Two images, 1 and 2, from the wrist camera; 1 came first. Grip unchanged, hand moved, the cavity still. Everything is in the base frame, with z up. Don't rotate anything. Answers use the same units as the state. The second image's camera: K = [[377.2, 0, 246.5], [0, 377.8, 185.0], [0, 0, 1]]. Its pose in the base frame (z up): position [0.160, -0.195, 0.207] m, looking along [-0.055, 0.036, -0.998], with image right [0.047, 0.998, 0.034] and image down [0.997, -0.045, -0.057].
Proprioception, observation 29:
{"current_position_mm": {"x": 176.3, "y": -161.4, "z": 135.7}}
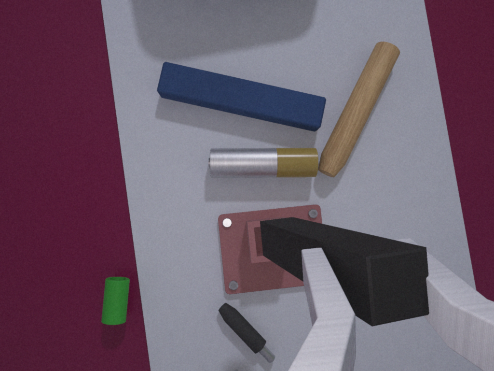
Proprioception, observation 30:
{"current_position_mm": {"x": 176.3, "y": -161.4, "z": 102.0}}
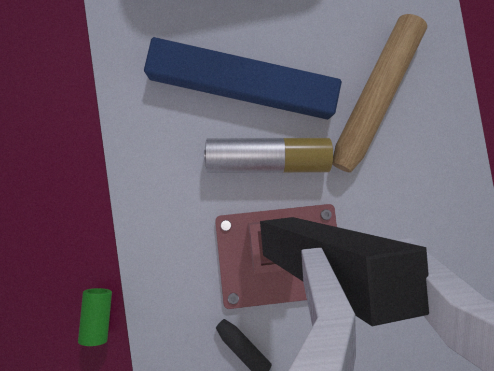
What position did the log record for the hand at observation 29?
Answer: {"x": 176.3, "y": -161.4, "z": 135.7}
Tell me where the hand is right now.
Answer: {"x": 176.3, "y": -161.4, "z": 102.0}
